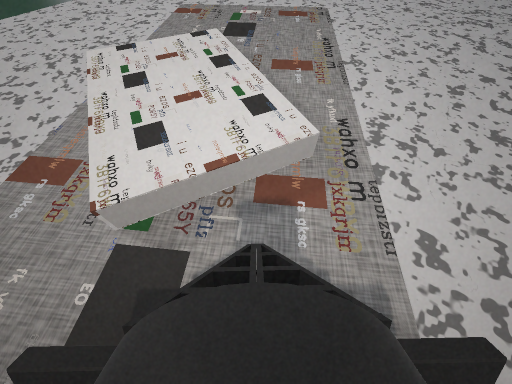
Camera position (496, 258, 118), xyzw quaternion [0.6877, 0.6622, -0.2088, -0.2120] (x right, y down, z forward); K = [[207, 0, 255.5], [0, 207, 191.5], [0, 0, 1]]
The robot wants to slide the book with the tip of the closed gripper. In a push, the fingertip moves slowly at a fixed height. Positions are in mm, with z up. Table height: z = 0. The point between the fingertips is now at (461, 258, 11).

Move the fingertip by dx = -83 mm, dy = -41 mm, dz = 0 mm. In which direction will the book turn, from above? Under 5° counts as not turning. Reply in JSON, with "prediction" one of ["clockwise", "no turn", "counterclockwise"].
{"prediction": "no turn"}

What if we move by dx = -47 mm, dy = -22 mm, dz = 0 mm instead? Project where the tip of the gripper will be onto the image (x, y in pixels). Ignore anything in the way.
(219, 182)
